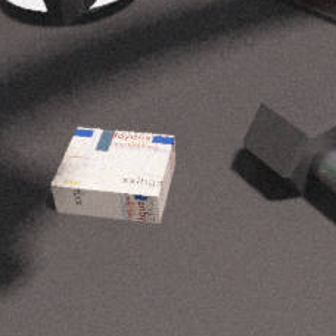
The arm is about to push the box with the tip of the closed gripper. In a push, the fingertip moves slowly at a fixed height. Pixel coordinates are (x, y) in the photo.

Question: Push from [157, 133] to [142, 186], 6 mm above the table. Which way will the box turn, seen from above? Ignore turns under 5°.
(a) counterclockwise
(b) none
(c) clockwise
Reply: c
